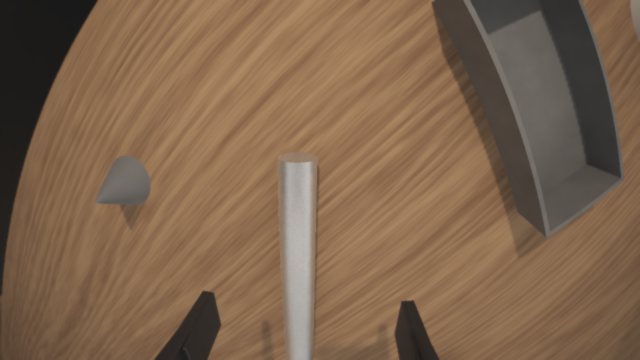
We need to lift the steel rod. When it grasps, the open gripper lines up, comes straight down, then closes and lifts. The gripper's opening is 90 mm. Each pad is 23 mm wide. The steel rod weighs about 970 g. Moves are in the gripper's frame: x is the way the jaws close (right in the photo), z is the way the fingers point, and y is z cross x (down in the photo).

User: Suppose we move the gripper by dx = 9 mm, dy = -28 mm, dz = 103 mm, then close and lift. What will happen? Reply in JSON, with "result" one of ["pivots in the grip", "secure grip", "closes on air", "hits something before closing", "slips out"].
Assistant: {"result": "pivots in the grip"}

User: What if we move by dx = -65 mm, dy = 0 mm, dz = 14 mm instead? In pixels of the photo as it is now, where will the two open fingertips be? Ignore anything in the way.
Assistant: (128, 277) and (269, 296)
